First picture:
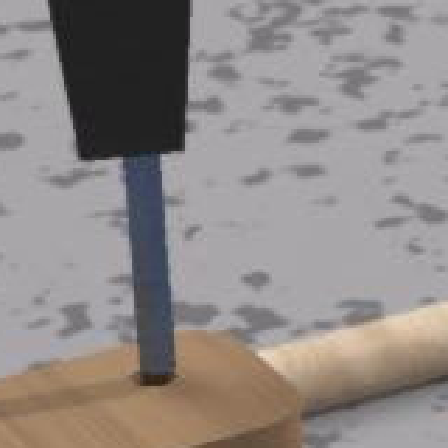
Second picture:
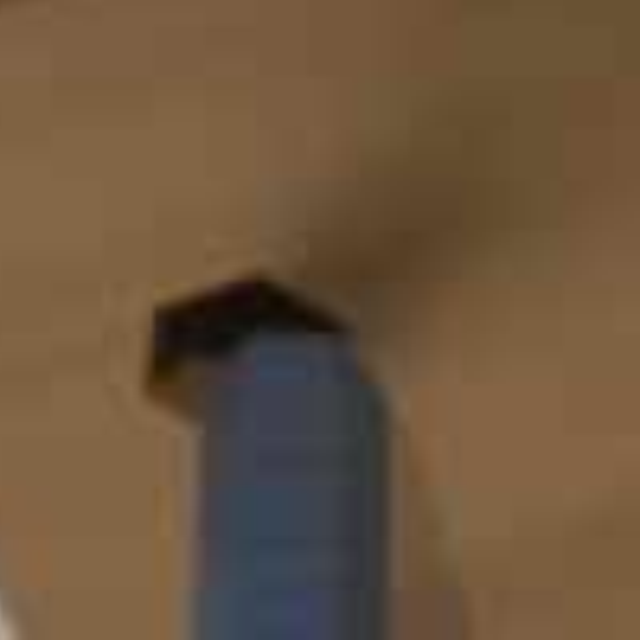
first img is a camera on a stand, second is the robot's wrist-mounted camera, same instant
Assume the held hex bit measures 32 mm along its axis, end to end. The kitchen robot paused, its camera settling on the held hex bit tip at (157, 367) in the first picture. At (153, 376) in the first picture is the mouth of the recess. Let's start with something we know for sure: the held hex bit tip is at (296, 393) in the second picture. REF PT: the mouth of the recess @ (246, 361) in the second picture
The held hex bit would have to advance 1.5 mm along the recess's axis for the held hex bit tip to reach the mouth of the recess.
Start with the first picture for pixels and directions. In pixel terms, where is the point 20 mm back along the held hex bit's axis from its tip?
(142, 171)
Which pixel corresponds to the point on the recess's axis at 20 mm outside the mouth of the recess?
(136, 177)
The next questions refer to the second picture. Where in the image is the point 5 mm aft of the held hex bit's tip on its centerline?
(292, 566)
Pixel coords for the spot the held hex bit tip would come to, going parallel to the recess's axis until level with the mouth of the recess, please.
(301, 344)
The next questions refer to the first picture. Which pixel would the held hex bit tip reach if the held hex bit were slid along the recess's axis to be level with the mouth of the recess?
(158, 381)
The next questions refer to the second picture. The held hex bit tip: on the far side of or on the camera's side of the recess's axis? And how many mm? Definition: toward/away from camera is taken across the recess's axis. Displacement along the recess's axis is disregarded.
Camera's side, 0.6 mm
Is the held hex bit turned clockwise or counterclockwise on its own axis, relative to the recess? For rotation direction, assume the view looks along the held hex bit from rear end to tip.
Clockwise
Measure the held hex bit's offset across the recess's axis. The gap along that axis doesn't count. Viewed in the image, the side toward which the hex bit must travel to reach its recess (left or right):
Left
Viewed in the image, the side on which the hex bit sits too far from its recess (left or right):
Right
